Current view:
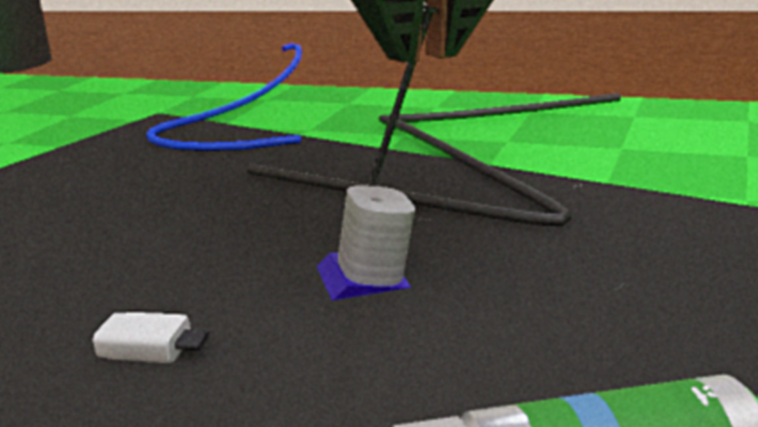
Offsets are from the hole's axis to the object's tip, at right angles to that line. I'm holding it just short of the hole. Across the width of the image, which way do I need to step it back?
To the right.
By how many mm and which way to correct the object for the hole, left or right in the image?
2 mm right
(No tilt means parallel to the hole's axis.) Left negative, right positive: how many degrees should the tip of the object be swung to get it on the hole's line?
9°
